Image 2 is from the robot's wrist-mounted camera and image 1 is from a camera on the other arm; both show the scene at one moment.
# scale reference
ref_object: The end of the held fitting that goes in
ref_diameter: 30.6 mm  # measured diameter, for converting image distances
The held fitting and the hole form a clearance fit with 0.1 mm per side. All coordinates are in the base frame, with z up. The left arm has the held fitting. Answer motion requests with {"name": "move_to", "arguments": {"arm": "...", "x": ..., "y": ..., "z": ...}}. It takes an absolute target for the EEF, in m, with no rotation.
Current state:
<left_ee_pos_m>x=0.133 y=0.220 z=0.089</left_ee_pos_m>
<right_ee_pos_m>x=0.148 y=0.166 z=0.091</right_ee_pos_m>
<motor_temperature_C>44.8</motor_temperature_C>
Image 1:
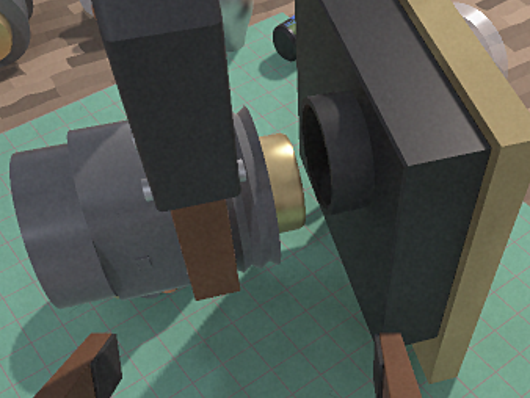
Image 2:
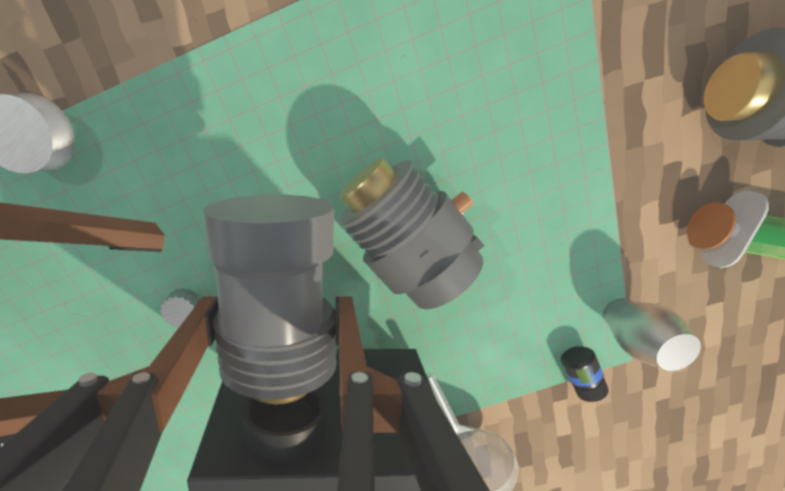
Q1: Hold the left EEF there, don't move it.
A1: {"name": "move_to", "arguments": {"arm": "left", "x": 0.133, "y": 0.220, "z": 0.089}}
